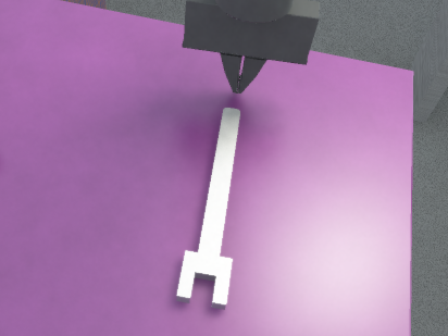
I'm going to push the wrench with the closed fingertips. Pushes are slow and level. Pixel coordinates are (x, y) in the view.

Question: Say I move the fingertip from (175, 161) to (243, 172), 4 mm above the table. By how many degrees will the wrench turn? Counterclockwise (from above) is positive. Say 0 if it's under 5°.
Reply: -19
